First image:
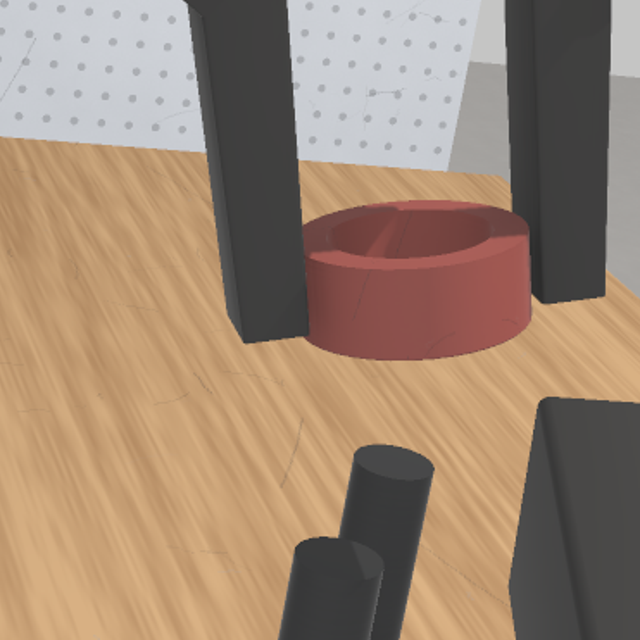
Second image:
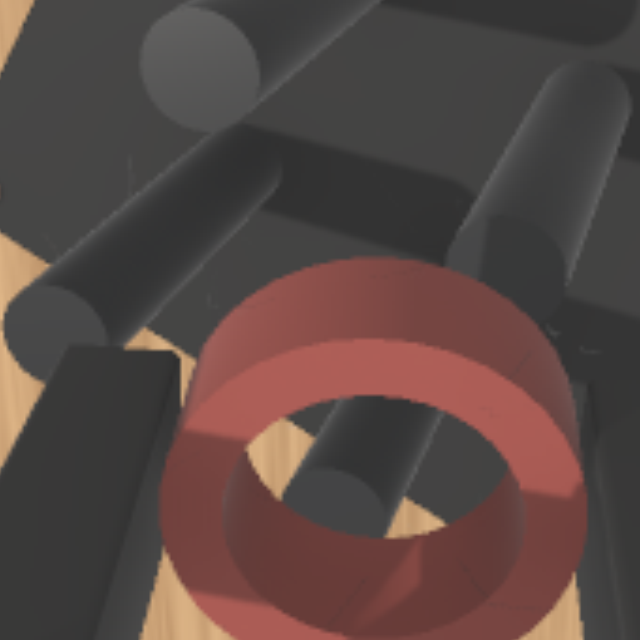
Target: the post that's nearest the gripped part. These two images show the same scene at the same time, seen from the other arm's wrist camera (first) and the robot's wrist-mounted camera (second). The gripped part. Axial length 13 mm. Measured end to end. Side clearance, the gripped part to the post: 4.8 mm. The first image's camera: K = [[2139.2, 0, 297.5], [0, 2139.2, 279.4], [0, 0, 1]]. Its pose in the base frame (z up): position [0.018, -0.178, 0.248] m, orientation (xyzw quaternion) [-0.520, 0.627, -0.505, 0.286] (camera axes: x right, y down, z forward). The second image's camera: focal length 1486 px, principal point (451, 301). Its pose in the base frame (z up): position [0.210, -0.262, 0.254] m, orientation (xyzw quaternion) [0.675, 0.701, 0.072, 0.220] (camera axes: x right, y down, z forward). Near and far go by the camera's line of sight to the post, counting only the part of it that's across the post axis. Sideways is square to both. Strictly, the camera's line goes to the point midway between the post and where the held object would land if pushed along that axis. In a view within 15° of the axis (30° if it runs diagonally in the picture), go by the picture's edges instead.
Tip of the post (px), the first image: (339, 558)
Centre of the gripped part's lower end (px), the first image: (414, 321)
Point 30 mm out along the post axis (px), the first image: (376, 363)
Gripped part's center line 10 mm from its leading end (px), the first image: (410, 250)
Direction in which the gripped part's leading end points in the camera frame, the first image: [0.07, 0.95, 0.31]
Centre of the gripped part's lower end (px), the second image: (380, 428)
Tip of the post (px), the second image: (505, 273)
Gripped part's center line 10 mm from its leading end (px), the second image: (375, 502)
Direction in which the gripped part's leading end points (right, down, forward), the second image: [0.00, -0.49, 0.87]
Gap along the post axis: 37 mm
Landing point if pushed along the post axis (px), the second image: (470, 259)
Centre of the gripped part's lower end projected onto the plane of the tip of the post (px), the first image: (366, 562)

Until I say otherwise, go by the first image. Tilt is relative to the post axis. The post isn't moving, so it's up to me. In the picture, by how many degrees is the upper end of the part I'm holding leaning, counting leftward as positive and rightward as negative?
13°

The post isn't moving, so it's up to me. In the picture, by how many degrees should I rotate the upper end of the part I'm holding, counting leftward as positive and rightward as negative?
-13°
